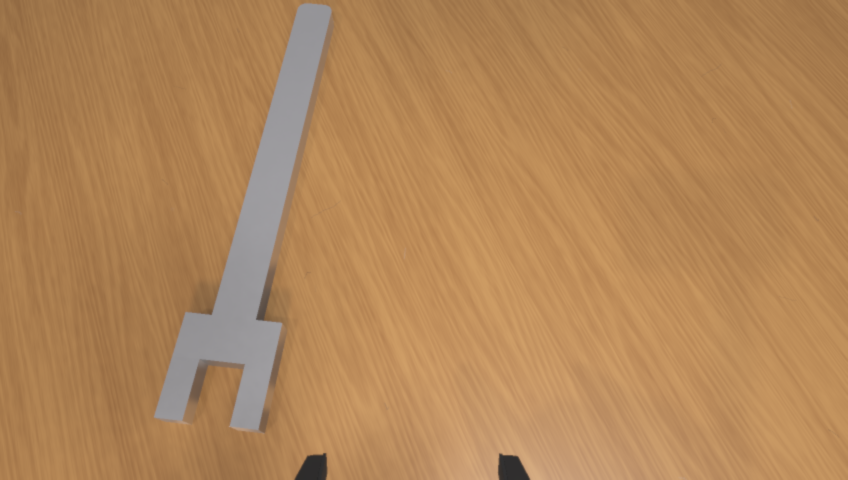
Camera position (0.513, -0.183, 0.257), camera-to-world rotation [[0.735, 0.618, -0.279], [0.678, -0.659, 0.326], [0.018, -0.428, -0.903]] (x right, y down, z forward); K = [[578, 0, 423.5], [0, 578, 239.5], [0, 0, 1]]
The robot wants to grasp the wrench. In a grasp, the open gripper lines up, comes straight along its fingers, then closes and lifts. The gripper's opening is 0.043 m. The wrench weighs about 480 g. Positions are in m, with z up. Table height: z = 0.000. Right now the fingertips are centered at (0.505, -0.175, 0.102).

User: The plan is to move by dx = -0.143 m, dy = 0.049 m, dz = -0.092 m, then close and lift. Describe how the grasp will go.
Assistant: It's held firmly, and lifts cleanly.

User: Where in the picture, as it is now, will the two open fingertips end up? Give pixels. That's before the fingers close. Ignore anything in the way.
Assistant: (224, 188) and (312, 189)

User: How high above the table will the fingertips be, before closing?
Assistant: 0.009 m
